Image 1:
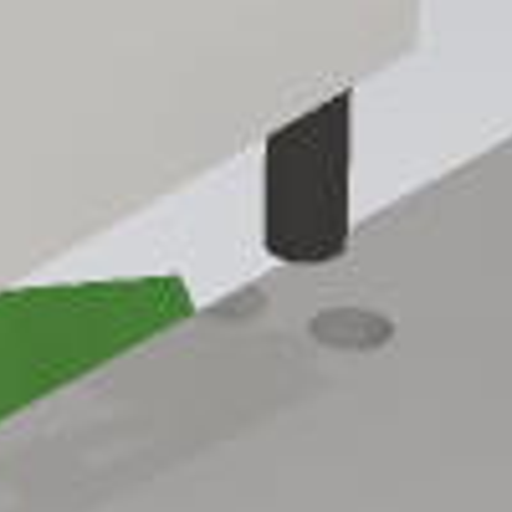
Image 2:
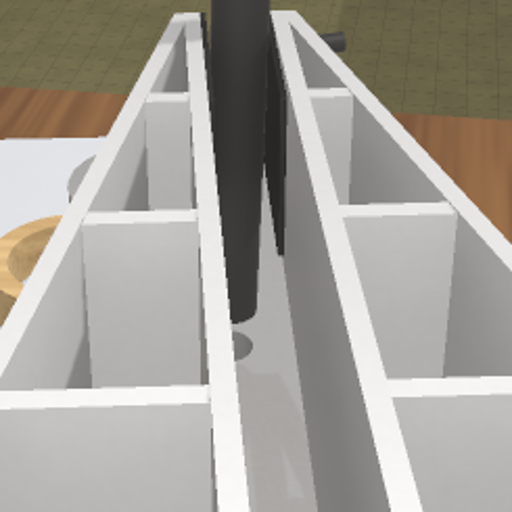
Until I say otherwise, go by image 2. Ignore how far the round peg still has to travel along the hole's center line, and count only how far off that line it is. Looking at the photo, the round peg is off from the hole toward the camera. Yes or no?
Yes
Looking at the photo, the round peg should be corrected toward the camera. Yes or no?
No
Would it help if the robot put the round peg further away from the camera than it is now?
Yes
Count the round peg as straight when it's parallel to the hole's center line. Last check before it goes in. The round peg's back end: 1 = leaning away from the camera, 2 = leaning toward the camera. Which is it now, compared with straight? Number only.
2
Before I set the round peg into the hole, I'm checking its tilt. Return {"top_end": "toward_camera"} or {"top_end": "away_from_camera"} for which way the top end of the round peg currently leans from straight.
{"top_end": "toward_camera"}
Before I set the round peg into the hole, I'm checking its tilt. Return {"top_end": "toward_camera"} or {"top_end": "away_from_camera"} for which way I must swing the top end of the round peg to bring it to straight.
{"top_end": "away_from_camera"}
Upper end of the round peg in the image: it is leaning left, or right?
right
